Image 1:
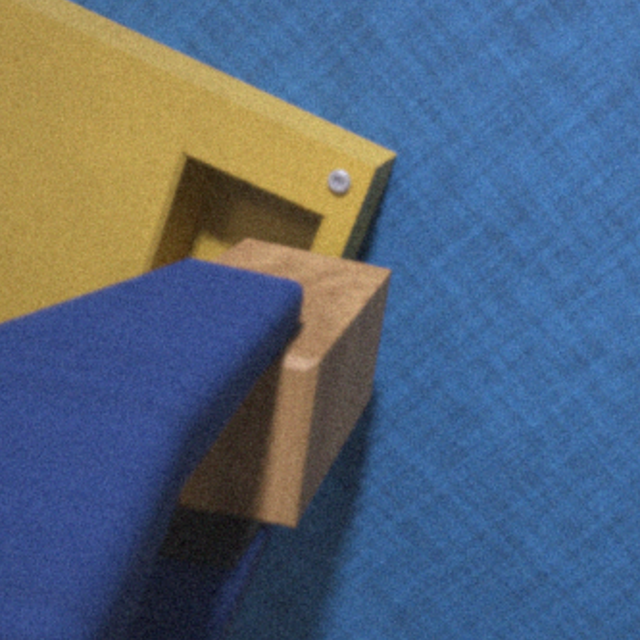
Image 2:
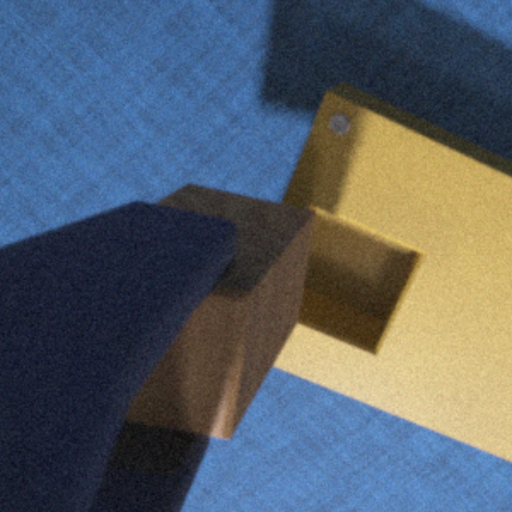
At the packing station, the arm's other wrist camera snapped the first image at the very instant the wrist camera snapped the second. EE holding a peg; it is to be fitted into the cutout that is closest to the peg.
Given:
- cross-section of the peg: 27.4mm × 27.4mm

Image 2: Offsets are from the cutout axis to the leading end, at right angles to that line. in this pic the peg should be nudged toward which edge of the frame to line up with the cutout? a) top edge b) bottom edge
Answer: b
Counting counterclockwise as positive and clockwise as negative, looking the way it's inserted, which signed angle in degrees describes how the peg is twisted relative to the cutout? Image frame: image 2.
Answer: 12.4°
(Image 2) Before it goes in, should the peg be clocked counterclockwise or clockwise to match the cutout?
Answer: clockwise
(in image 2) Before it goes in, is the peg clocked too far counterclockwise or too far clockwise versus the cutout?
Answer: counterclockwise
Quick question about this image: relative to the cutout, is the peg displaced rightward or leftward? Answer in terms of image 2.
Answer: It's displaced leftward.
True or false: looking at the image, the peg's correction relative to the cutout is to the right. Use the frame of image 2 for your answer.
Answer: True
